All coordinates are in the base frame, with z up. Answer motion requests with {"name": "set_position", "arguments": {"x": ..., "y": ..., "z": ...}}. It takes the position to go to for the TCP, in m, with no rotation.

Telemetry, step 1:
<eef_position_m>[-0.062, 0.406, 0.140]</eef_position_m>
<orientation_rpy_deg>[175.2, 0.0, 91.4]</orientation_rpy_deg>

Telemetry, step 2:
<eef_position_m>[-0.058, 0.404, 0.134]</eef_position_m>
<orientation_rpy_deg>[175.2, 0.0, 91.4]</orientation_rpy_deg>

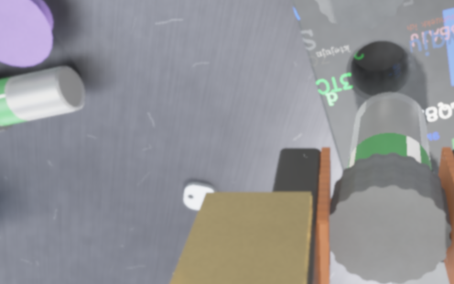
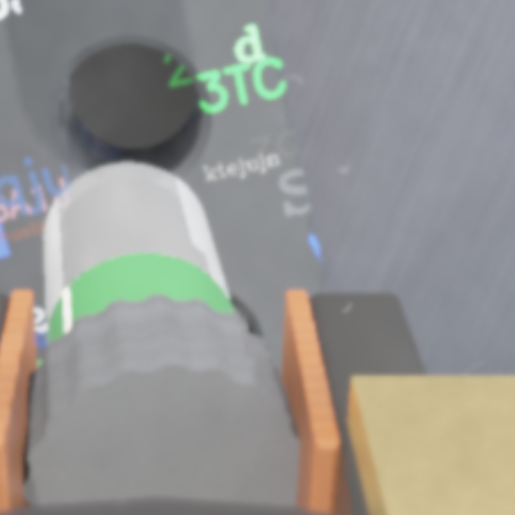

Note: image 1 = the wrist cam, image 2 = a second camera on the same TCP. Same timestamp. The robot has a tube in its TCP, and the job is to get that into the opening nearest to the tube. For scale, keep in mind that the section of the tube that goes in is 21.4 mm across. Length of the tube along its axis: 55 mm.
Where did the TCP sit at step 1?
[-0.062, 0.406, 0.140]
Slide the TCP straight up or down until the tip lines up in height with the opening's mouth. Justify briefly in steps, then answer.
Now at [-0.058, 0.404, 0.134]
Move by [0.000, 0.000, -0.045]
x: -0.058 + 0.000 = -0.058
y: 0.404 + 0.000 = 0.404
z: 0.134 - 0.045 = 0.089
So: {"name": "set_position", "arguments": {"x": -0.058, "y": 0.404, "z": 0.089}}
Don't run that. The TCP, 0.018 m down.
{"name": "set_position", "arguments": {"x": -0.058, "y": 0.404, "z": 0.116}}
